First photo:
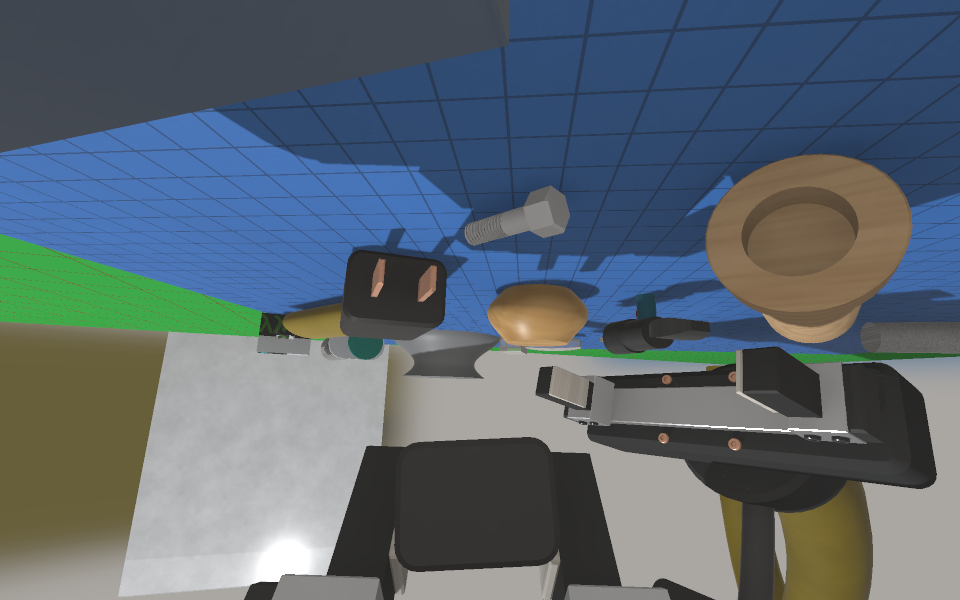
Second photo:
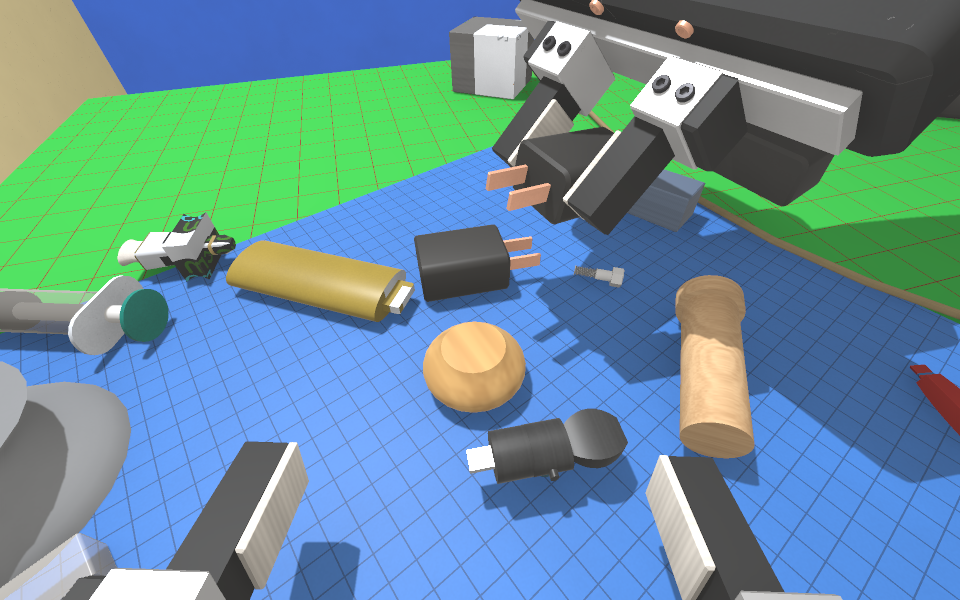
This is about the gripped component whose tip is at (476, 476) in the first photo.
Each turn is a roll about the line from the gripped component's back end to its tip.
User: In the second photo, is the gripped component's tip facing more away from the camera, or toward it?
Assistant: Toward

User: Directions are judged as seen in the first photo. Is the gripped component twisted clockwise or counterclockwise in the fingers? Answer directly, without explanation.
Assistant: Counterclockwise

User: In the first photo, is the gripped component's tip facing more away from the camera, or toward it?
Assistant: Away

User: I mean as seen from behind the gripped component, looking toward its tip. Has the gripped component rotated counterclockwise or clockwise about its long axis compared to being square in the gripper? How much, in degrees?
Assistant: Counterclockwise, 4 deg

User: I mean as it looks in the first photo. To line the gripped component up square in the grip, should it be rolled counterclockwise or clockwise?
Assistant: Clockwise

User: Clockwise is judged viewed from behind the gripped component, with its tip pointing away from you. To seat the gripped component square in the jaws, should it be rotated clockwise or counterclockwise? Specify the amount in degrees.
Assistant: Clockwise, 4 deg
